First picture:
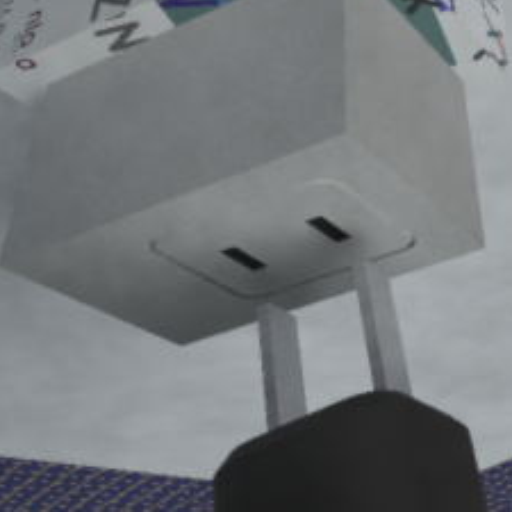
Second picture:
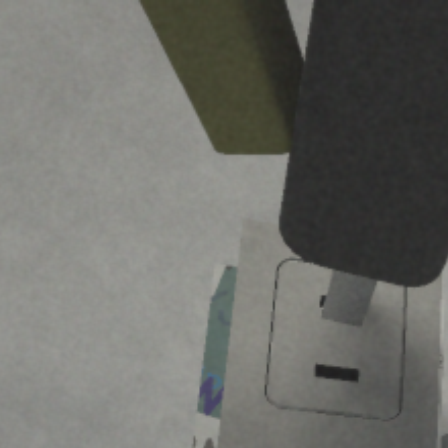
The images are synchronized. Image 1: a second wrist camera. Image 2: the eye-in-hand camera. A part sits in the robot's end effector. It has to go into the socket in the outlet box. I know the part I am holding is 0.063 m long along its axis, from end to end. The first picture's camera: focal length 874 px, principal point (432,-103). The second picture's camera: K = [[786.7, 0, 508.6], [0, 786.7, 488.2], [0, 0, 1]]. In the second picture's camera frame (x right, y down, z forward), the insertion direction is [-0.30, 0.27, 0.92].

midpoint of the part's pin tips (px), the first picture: (322,287)
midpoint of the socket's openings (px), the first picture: (286,244)
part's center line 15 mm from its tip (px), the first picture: (343,428)
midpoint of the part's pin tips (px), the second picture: (345,287)
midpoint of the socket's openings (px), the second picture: (339,338)
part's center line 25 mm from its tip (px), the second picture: (378,174)
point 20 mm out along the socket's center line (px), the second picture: (353,276)
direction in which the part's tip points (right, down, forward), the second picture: [-0.36, 0.39, 0.85]
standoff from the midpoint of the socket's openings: 7 mm
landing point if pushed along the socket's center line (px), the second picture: (341,308)
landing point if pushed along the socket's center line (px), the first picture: (322,231)
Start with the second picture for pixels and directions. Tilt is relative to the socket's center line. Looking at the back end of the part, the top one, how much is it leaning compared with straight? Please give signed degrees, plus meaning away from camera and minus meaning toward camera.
+8°
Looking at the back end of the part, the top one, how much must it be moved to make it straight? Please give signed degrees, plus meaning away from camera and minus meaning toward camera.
-8°
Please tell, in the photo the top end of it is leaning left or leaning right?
right
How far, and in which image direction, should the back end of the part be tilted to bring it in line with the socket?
3° to the left
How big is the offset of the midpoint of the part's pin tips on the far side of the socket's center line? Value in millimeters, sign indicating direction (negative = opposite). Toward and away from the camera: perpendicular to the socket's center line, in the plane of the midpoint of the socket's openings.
+5
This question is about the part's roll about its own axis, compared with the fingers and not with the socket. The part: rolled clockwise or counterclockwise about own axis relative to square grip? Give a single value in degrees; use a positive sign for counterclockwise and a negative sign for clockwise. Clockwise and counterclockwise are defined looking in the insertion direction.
-1
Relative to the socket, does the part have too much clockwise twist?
Yes.
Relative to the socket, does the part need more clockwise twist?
No.
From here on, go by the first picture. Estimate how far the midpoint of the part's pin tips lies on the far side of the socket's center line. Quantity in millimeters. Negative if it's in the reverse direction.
-3
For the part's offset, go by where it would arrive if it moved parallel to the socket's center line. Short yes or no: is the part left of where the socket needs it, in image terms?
No
